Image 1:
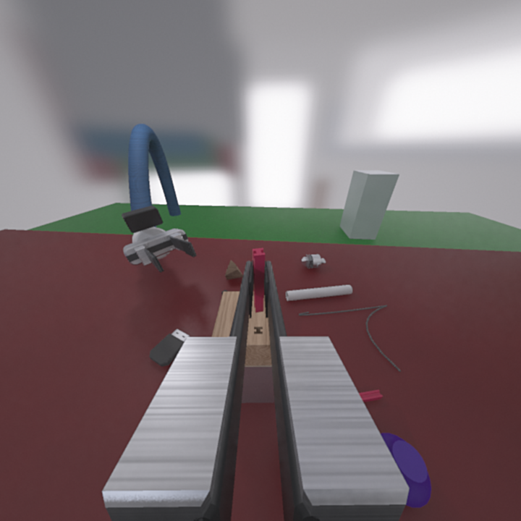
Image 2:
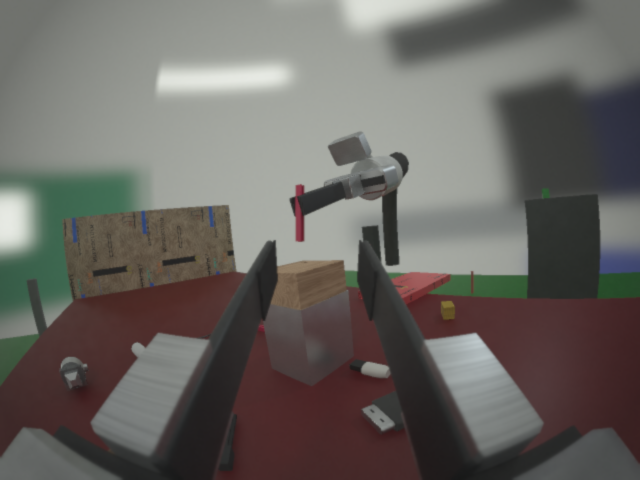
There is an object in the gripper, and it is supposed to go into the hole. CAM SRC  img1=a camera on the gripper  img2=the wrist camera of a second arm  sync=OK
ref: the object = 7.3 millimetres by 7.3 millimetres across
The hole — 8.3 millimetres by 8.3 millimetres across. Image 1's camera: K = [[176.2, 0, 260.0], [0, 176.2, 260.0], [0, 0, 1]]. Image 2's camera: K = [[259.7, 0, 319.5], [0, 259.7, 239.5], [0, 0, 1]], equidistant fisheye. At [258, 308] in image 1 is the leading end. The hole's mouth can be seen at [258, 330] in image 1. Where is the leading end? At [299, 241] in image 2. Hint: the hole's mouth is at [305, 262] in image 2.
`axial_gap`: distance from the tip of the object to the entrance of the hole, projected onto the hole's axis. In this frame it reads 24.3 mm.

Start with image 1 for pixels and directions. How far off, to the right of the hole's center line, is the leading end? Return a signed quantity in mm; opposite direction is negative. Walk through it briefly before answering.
Leading end at [258, 308], hole at [258, 330]
Gap along the axis ≈ 24.3 mm
Pushed straight in, it lands at [258, 326]
Its miss has a component of 0.6 px to the right
Scale that way ≈ 1.04 px/mm
Offset = 0.6 / 1.04 = 0.6 mm
So: 0.6

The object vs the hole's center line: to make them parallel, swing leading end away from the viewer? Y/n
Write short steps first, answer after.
Leading end at [258, 308]
50 mm back along its center line: [258, 268]
If it were straight, that would be at [258, 261]
The difference has a component of 5.8 px toward the viewer
At about 0.74 px/mm, that's 5.8 / 0.74 = 7.8 mm
Its top leans asin(7.8 / 50) = 9° that way, so its leading end points away from the viewer
So: No

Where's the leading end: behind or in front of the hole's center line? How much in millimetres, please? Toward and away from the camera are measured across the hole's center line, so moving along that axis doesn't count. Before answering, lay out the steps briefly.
Image 1: leading end at [258, 308], hole at [258, 330]
Image 2: leading end at [299, 241], hole at [305, 262]
Let g be the gap along the axis, d the offset away from image 1's camera, and s the offset to the right in image 1
s ≈ 0.6 mm
In image 1 it looks 18.0 mm out along the axis: 0.6 g + 0.8 d = 18.0
In image 2 it looks 23.7 mm out along the axis: 0.99 g - 0.09 d + 0.09 s = 23.7
Solving: g = 24.3 mm, d = 4.3 mm
So: 4.3 mm behind
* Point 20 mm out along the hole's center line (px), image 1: [258, 315]
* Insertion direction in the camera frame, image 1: [0.00, 0.85, 0.52]
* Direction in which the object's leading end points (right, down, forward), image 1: [-0.01, 0.76, 0.65]
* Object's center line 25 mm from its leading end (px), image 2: [299, 219]
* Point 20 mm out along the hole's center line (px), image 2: [303, 244]
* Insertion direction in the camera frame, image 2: [0.11, 0.99, 0.04]
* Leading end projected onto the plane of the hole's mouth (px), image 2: [302, 263]

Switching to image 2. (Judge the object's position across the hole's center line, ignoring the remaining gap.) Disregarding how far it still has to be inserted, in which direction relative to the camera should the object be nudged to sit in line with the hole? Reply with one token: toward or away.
away

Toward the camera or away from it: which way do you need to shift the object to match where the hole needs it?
Away

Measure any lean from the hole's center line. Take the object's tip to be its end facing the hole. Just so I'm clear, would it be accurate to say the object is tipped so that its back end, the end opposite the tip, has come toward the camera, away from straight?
No
